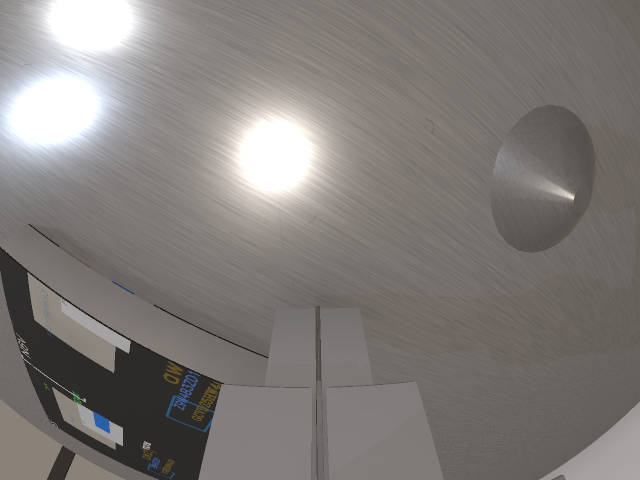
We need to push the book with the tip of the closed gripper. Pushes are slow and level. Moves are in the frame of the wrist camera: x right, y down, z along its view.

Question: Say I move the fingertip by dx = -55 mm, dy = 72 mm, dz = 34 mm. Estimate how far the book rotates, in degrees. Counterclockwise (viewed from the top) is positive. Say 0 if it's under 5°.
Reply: -15

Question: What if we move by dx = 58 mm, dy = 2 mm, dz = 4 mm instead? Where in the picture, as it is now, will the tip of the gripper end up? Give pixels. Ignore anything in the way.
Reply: [456, 322]

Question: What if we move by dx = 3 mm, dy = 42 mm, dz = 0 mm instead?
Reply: [325, 418]

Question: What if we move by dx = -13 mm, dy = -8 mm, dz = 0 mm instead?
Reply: [283, 304]
